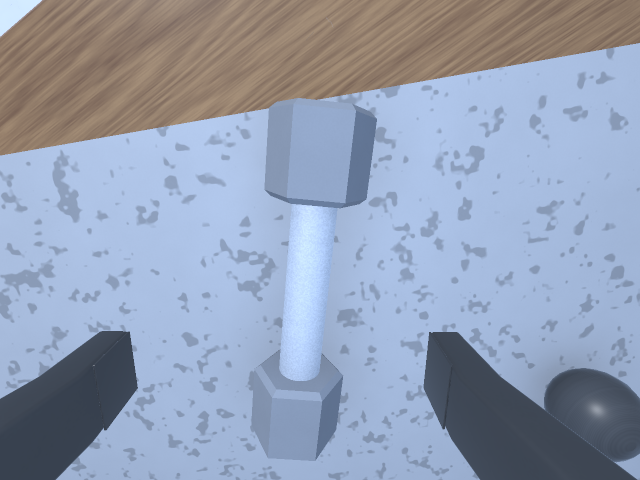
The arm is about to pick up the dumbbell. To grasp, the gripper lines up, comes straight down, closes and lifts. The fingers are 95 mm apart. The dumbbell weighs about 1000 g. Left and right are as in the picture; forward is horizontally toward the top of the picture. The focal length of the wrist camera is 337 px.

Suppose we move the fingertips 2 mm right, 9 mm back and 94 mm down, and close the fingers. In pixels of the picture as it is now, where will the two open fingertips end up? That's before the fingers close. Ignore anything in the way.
(220, 279) and (378, 280)

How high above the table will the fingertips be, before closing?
7 mm

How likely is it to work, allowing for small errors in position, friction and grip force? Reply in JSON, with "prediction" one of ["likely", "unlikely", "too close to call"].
{"prediction": "likely"}
